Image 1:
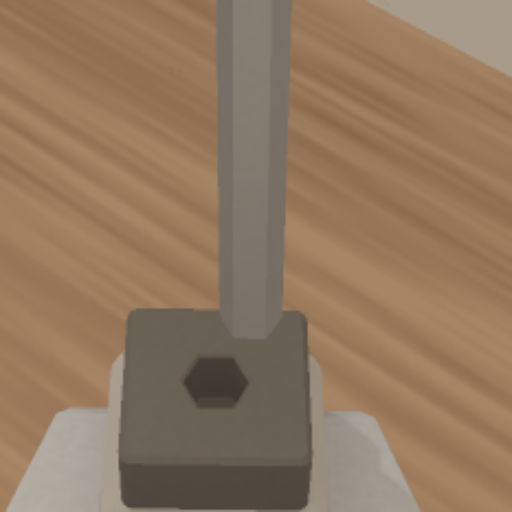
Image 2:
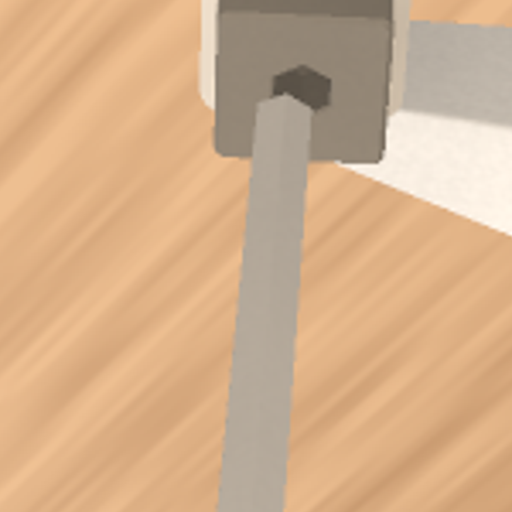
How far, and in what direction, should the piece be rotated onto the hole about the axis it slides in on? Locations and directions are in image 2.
4 degrees counterclockwise
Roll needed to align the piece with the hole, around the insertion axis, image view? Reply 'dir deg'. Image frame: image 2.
ccw 4
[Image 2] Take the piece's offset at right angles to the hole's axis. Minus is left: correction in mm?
1.3 mm
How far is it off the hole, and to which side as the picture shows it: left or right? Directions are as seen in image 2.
1.3 mm to the left
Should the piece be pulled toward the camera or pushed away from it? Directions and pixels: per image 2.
pushed
